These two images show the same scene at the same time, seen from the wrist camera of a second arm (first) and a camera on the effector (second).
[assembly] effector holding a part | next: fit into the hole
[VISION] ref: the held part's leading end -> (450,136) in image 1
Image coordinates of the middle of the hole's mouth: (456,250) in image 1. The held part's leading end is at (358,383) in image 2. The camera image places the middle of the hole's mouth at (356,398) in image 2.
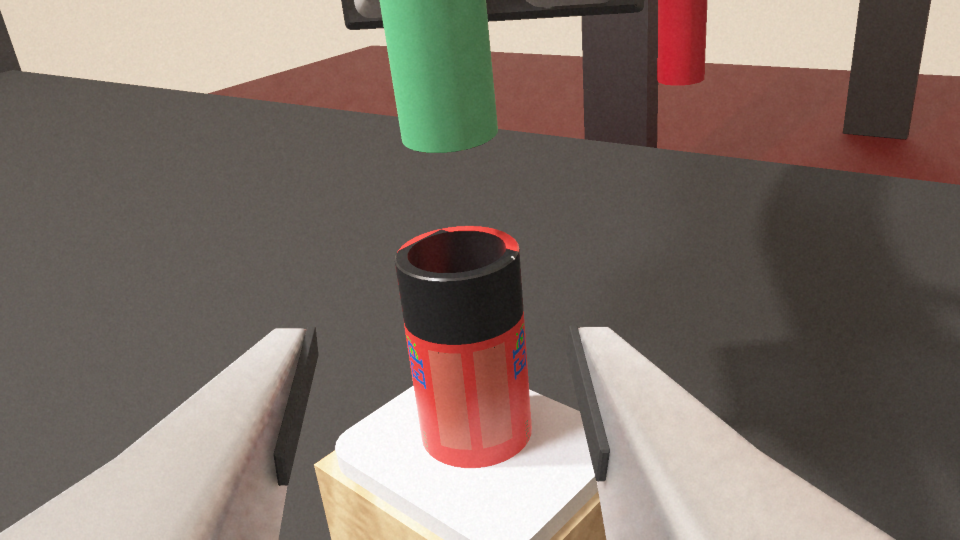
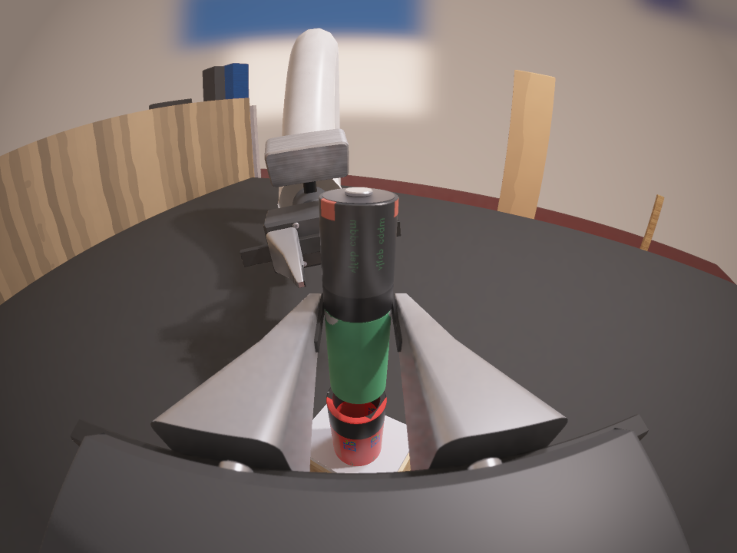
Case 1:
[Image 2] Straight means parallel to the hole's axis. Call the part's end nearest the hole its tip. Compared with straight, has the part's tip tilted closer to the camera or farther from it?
Closer to the camera.
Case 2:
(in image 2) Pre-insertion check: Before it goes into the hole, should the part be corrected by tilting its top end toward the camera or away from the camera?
Its top end should be tilted 4° toward the camera.
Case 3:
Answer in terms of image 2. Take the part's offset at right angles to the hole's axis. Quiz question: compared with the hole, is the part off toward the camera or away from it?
Toward it
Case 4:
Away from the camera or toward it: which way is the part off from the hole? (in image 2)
toward
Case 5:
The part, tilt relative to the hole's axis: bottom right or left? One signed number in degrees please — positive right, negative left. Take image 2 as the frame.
0
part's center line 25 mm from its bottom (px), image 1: (435,18)
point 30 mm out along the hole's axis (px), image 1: (441,117)
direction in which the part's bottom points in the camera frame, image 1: [0.10, 0.86, 0.50]
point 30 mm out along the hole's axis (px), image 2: (355,353)
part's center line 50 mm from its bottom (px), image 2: (358,263)
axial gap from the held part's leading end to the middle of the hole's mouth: 23.1 mm
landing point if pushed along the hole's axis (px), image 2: (358,415)
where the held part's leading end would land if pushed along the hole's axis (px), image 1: (460,233)
